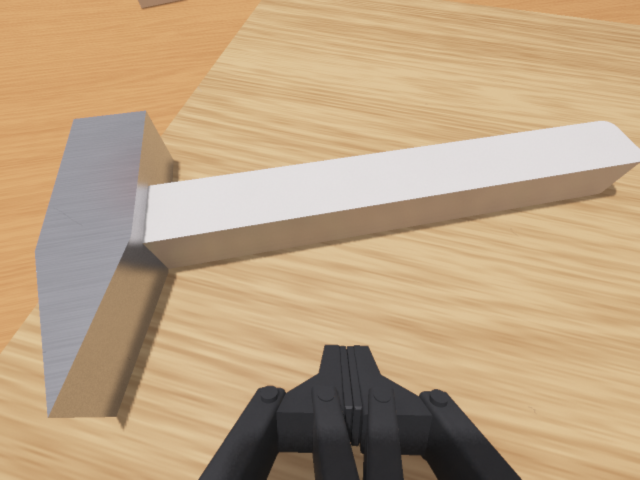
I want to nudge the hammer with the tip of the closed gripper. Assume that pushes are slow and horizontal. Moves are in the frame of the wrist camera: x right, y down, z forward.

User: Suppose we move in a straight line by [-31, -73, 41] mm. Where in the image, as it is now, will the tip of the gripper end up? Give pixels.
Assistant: [274, 178]

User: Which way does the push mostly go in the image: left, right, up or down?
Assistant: up

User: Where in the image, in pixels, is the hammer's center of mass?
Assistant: [150, 217]

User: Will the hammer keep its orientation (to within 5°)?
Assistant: No.
